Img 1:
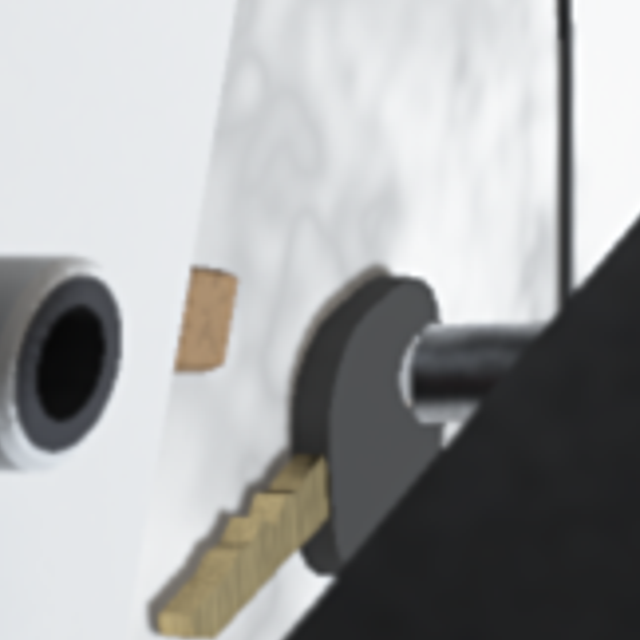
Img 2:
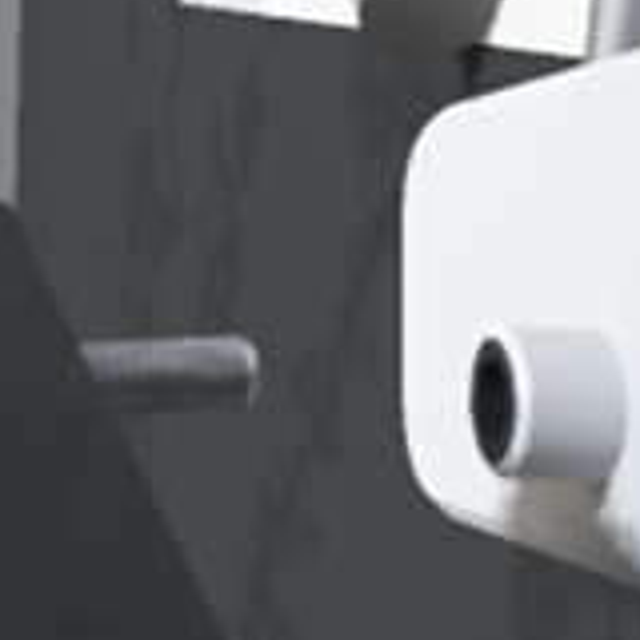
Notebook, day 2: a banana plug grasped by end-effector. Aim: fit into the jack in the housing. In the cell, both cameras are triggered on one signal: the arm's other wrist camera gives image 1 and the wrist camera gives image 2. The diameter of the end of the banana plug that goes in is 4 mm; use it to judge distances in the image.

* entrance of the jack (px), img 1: (70,362)
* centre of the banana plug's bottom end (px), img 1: (418,373)
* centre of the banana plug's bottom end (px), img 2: (252,371)
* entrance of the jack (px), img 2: (493,400)
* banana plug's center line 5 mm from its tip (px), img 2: (164,375)
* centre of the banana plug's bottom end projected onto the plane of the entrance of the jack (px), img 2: (494,382)
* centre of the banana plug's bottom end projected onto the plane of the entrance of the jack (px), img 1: (83,368)
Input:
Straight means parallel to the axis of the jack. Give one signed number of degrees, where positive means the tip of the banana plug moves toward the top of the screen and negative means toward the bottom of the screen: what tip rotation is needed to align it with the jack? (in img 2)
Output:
-5
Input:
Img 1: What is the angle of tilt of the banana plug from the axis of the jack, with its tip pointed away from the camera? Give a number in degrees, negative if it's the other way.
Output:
5
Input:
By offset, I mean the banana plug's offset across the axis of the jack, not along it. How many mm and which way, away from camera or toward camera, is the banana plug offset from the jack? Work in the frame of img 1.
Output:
1 mm away from the camera.
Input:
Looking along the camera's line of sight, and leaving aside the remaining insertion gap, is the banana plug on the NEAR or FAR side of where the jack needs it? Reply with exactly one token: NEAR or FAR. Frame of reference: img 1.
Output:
FAR
